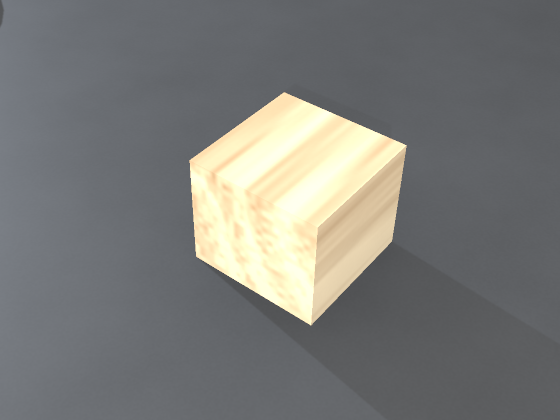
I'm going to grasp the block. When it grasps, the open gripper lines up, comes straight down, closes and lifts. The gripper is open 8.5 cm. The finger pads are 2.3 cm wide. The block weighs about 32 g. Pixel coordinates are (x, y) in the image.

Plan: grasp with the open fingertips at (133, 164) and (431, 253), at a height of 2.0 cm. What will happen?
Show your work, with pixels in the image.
Way in: clear.
The fingers overlap it by 1.5 cm from their tips.
Width at the pads: 4.2 cm
Once gripped, the pads press on it head-on.
Weight: about 32 g
Center of mass: (296, 203), 0.8 cm horizontally from the middle of where it's gripped
The pads can hold that.
Answer: It's held firmly, and lifts cleanly.
